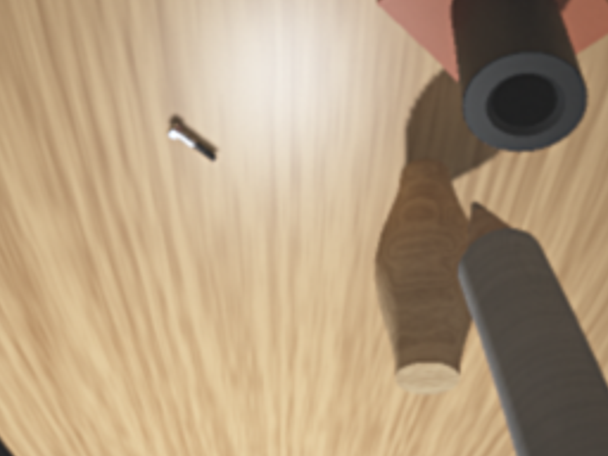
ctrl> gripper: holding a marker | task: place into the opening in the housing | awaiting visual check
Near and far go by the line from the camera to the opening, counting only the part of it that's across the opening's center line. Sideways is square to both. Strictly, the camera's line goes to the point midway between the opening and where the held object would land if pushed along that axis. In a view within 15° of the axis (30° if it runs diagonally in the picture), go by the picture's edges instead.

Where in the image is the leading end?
(474, 204)
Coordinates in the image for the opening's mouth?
(525, 105)
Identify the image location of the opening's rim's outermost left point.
(492, 110)
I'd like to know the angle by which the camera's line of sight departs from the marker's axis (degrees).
37
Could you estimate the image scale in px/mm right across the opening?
3.8
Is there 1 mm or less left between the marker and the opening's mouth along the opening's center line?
No
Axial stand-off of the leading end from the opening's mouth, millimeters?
38.9 mm
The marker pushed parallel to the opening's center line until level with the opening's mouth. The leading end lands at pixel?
(462, 90)
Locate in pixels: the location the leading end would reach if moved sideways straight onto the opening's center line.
(547, 220)
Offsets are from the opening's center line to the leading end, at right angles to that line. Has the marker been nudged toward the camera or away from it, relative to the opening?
Toward it
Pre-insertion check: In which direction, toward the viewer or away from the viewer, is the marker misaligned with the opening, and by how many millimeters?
Toward the viewer, 7.9 mm
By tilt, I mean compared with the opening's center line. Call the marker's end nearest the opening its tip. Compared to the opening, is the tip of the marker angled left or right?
Left.
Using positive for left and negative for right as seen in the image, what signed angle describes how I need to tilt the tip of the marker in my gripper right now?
-12°
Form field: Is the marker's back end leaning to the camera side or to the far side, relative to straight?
The back end leans 11° to the camera side.
